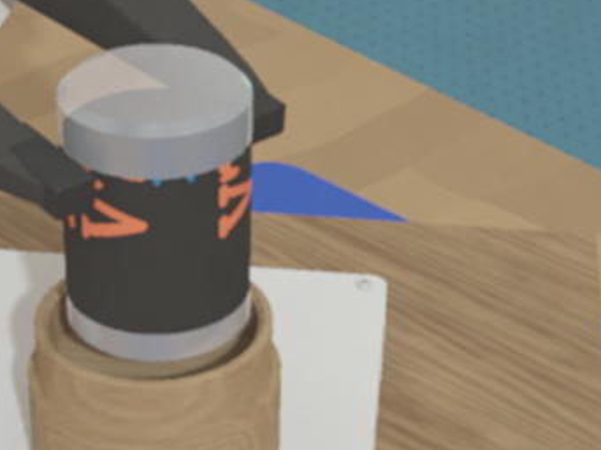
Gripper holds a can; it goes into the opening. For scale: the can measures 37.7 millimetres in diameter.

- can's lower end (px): (159, 315)
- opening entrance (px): (153, 315)
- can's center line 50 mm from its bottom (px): (154, 100)
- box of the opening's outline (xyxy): [48, 259, 258, 377]
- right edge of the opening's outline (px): (258, 313)
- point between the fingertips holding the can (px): (176, 160)
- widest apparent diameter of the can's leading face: 162 px
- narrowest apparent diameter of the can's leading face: 91 px
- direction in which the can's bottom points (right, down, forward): [-0.01, 0.86, 0.51]
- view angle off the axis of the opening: 56°
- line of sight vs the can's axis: 56°
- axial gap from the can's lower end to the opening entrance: 1.4 mm
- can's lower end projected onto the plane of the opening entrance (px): (159, 321)
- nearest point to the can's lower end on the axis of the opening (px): (153, 309)
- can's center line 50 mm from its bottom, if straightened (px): (154, 100)
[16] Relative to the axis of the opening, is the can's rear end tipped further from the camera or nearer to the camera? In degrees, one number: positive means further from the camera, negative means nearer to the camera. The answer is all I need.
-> 0
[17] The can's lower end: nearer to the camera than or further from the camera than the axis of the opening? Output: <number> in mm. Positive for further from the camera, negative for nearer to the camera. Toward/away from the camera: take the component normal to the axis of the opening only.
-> -2.2
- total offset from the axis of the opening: 2.5 mm
